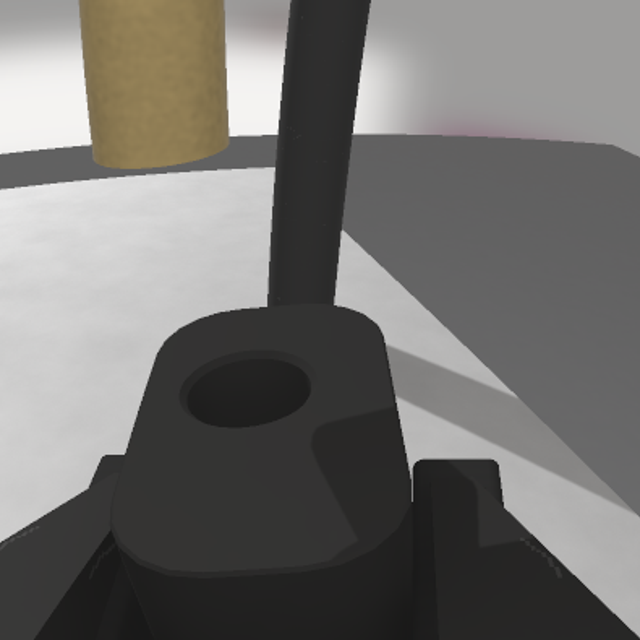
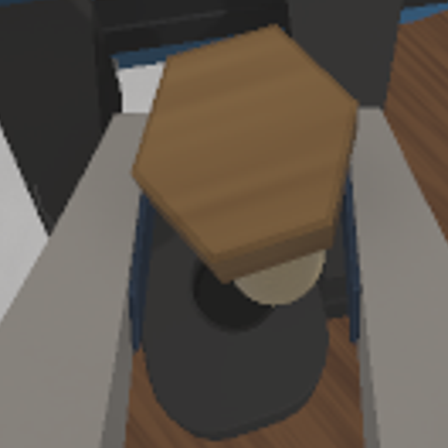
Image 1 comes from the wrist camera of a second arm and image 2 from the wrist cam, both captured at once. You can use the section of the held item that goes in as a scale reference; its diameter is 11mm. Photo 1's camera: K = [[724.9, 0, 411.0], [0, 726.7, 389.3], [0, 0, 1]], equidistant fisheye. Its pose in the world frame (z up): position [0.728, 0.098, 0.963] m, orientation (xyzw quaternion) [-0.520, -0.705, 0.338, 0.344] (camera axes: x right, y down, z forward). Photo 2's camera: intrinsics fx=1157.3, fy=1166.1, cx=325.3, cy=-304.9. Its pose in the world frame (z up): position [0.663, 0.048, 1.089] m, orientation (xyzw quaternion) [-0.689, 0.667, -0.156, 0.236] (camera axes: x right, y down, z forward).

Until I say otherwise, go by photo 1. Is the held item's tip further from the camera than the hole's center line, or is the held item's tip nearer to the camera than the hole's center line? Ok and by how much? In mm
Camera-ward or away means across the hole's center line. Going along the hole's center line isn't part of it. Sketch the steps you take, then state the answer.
Tip at (161, 148), hole at (247, 385)
Gap along the axis ≈ 21.5 mm
Pushed straight in, it lands at (198, 378)
Its miss has a component of 15.8 px further from the camera
Scale that way ≈ 5.81 px/mm
Offset = 15.8 / 5.81 = 2.7 mm
Answer: 2.7 mm further

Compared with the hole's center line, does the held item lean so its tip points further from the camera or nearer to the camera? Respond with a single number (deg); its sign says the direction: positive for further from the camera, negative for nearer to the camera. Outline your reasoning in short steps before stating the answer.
If it were straight, the held item would be seen about 77° from end-on
It's seen about 76° from end-on
Its rear end leans 77 - 76 = 1° nearer to the camera, so its tip points further from the camera
Answer: 1

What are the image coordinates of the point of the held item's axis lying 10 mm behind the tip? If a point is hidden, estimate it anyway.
(152, 23)

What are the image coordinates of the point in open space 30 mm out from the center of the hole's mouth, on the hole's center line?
(206, 38)

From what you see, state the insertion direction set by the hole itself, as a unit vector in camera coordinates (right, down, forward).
[0.01, 0.83, 0.55]

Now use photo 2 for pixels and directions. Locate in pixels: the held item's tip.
(275, 250)

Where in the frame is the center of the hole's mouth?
(235, 276)

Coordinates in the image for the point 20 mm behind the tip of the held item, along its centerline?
(265, 212)

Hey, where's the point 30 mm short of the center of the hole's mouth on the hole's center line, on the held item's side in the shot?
(228, 230)

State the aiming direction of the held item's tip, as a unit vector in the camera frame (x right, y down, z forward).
[0.01, 0.57, 0.82]

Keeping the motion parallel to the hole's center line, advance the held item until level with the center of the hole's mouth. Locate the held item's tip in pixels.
(275, 280)

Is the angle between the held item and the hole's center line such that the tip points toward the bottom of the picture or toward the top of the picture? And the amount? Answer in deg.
0°
